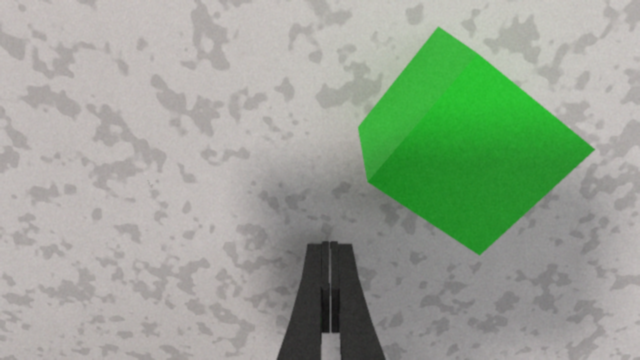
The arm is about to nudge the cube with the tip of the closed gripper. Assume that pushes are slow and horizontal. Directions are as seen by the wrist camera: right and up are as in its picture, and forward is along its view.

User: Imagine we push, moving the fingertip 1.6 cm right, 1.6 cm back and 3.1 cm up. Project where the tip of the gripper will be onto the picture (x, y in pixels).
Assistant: [414, 120]

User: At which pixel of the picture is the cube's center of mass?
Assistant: [458, 136]

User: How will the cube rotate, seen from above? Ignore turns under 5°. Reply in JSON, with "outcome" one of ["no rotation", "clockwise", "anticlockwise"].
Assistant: {"outcome": "clockwise"}
